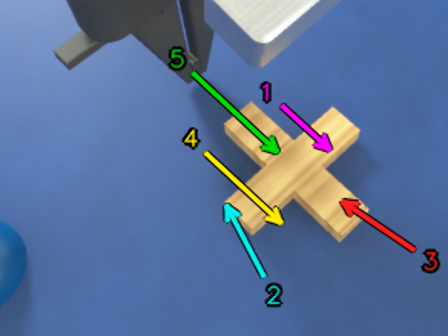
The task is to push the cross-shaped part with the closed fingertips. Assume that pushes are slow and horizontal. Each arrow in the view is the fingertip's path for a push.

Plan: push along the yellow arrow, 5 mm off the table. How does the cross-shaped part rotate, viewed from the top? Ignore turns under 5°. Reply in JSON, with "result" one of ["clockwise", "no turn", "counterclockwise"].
{"result": "counterclockwise"}
